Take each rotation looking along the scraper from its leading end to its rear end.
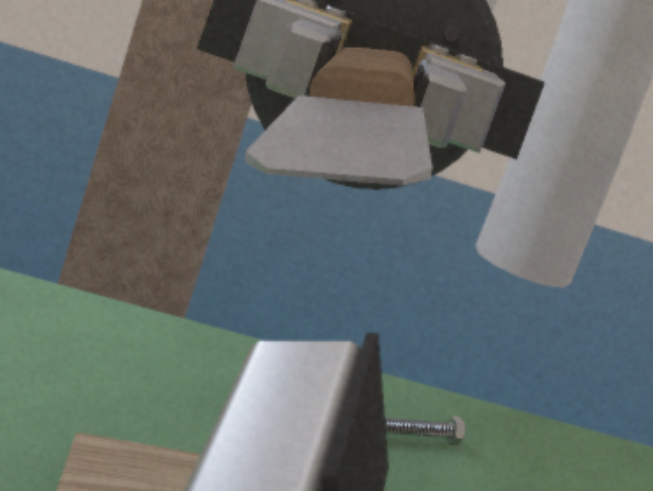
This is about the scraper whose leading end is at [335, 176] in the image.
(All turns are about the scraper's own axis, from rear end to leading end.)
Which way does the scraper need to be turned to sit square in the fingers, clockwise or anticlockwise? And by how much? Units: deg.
Clockwise, 14°
